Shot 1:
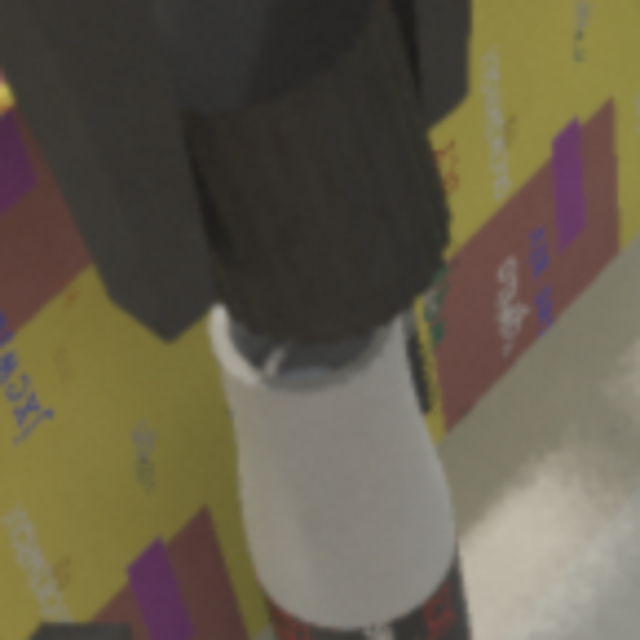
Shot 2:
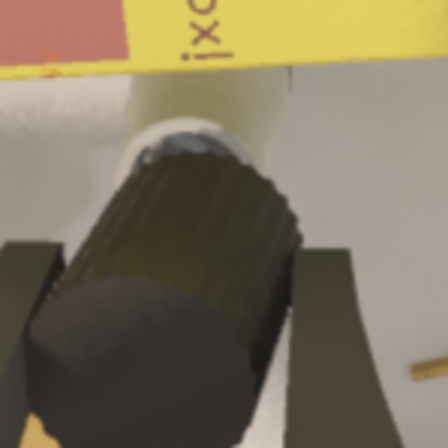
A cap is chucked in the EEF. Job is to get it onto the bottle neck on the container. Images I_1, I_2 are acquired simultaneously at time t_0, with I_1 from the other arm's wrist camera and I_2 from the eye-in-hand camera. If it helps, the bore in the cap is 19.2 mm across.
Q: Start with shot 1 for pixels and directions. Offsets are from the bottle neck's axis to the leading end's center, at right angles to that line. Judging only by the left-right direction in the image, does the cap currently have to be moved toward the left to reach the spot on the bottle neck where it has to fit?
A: Yes
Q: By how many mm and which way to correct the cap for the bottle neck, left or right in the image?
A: 3.4 mm left
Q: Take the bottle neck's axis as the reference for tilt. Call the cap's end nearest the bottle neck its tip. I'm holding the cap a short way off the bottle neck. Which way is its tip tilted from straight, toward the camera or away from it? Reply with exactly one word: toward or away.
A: away
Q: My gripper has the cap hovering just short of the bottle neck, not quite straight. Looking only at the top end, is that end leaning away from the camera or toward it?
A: Toward the camera.
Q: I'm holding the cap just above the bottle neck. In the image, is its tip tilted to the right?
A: Yes
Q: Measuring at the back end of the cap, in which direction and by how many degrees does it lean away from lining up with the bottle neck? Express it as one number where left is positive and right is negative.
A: +6°
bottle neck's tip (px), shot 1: [304, 317]
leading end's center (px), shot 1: [325, 238]
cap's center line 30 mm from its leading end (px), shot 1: [237, 6]
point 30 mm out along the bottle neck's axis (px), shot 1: [250, 81]
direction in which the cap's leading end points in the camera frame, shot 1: [0.10, 0.42, 0.90]
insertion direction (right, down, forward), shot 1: [0.01, 0.50, 0.87]
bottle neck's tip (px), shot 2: [188, 188]
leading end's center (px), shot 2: [203, 245]
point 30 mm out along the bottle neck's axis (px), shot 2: [163, 308]
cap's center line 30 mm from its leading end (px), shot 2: [140, 376]
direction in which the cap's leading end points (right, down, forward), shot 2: [0.13, -0.45, 0.89]
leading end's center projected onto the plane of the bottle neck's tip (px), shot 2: [210, 207]
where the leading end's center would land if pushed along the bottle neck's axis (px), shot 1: [340, 313]
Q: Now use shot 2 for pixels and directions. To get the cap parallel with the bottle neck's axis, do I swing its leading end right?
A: no
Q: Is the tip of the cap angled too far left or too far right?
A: Too far right
